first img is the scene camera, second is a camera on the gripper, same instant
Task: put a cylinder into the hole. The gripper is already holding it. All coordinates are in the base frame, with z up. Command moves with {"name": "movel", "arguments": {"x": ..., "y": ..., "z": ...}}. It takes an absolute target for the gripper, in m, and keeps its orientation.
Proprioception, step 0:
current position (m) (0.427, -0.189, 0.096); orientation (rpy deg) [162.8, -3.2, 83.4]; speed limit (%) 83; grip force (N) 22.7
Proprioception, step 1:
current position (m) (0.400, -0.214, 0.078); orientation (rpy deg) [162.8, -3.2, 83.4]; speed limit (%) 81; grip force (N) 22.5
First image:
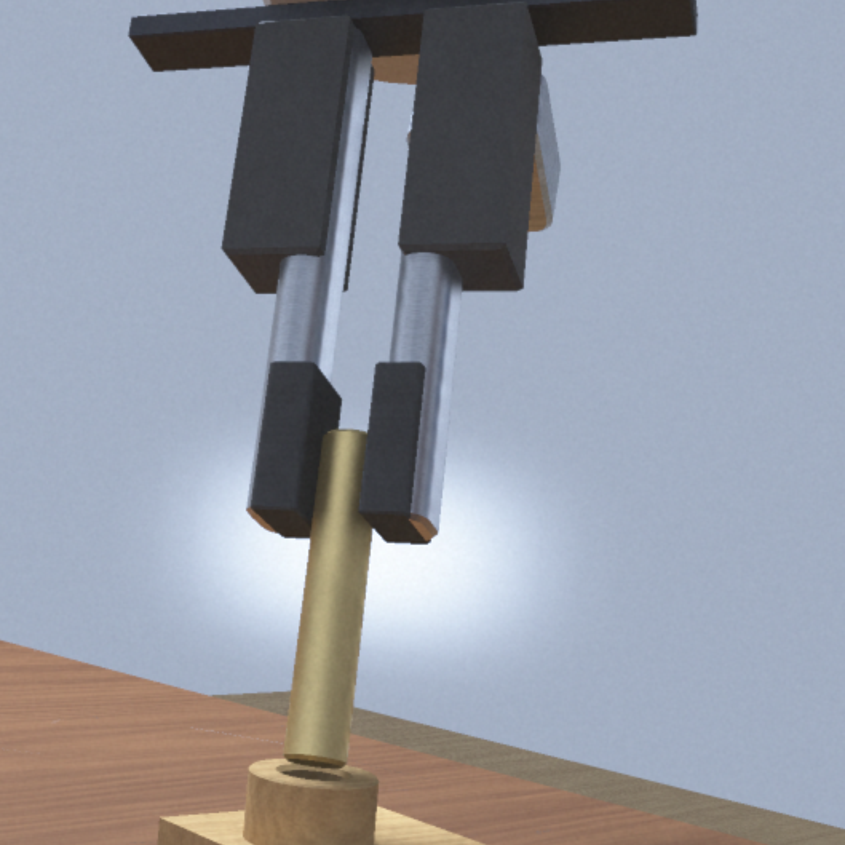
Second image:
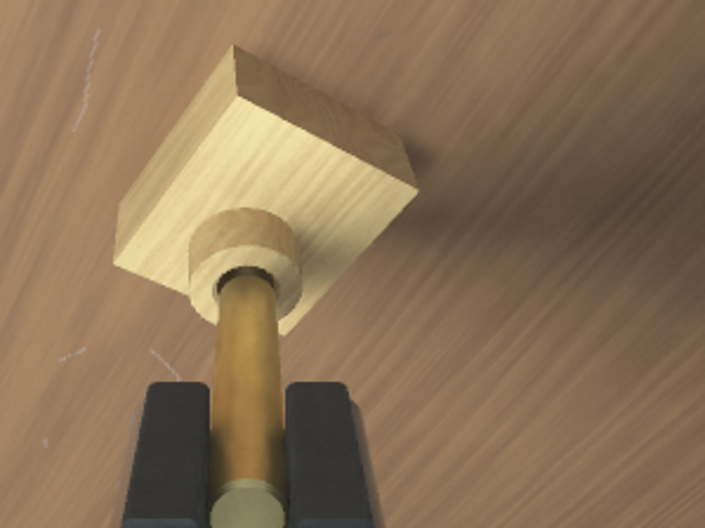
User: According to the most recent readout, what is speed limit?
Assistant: 81%

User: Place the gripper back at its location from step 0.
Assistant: {"name": "movel", "arguments": {"x": 0.427, "y": -0.189, "z": 0.096}}

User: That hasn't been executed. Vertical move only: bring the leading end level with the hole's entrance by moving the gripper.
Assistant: {"name": "movel", "arguments": {"x": 0.400, "y": -0.214, "z": 0.076}}
